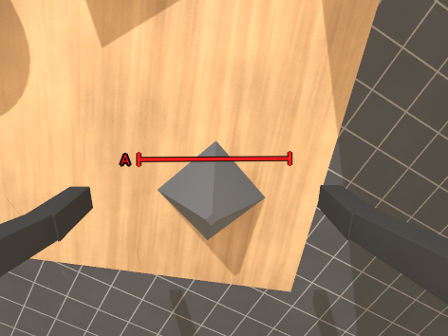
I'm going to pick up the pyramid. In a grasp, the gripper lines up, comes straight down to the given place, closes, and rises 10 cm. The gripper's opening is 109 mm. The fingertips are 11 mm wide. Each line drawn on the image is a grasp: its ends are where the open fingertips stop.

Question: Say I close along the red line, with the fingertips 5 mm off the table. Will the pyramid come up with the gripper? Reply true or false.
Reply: false
